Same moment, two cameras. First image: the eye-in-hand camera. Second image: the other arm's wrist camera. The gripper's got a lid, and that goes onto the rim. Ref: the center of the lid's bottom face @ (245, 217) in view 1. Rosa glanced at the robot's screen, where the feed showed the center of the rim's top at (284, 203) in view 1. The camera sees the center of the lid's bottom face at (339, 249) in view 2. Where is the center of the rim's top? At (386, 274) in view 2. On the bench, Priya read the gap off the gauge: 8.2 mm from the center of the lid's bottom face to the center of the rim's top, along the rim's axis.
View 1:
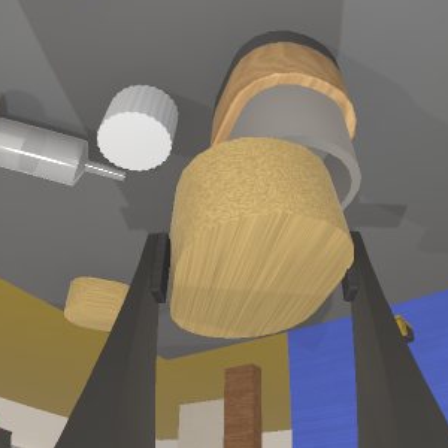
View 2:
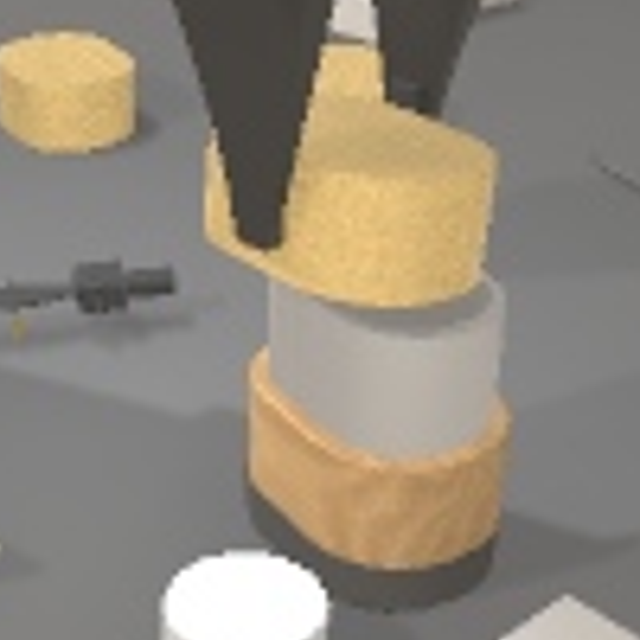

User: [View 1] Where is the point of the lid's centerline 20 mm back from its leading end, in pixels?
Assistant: (255, 283)

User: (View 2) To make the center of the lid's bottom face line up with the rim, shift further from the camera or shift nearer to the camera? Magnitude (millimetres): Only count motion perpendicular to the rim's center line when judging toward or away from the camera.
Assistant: Further, 7 mm

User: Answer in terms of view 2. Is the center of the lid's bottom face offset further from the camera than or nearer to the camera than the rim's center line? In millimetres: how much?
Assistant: Nearer, 7 mm

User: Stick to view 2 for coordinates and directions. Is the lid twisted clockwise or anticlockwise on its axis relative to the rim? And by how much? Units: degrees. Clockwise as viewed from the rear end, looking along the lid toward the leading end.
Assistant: Anticlockwise, 8°

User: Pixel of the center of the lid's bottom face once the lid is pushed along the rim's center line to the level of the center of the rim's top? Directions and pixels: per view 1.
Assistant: (245, 194)

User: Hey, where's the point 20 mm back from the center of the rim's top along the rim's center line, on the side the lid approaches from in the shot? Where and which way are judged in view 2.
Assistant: (393, 175)

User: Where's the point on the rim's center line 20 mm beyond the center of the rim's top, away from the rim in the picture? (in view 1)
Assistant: (289, 262)

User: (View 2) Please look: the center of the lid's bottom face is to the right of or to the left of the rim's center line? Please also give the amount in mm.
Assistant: Left, 9 mm

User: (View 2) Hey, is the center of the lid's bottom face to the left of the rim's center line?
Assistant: Yes

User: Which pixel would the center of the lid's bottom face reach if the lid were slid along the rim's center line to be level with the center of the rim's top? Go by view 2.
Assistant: (337, 290)

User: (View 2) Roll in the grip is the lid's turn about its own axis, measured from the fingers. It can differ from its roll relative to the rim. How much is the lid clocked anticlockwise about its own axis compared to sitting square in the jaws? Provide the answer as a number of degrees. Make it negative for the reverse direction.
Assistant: -15

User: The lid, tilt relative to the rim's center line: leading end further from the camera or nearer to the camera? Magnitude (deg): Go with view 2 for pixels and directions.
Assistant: Nearer, 5°

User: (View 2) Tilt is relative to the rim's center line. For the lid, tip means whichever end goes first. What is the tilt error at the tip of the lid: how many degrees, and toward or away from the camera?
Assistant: 5° toward the camera
